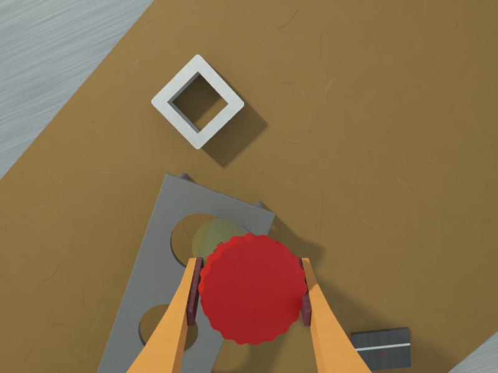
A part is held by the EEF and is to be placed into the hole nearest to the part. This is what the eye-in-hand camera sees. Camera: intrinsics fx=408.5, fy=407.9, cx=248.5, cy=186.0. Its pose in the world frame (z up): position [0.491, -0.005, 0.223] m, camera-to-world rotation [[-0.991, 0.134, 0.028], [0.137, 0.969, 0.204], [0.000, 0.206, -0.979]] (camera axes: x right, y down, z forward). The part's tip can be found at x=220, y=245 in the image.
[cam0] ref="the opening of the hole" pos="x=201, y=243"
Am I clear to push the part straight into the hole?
No. Tilt the part's rear end 10° left and 11° to the far side, pivoting on its tip. Shift the part 8.4 mm left and 2.9 mm to the far side. Then push it straight in.
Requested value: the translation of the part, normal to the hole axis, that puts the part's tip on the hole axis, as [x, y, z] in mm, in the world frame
[8.8, -0.6, 0.0]
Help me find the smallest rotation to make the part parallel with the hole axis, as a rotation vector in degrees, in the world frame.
[-6, 14, 0]
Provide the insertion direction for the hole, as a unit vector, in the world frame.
[0.00, 0.00, -1.00]
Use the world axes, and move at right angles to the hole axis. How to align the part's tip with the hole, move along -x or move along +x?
+x
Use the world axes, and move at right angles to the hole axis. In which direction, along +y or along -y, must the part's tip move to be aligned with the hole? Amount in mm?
-y, 0.6 mm
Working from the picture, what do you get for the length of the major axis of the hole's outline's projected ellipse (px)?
63 px
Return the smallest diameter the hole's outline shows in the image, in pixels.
59 px
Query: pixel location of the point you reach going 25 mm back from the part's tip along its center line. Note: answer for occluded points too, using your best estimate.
x=230, y=259
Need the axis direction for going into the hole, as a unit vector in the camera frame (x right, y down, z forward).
[0.00, -0.21, 0.98]
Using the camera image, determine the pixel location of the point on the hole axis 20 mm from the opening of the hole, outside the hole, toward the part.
x=196, y=260
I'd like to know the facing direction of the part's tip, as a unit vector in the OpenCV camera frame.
[-0.23, -0.06, 0.97]
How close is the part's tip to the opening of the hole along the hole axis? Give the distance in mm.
5.0 mm
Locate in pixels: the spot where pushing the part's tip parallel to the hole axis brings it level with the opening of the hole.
x=220, y=242
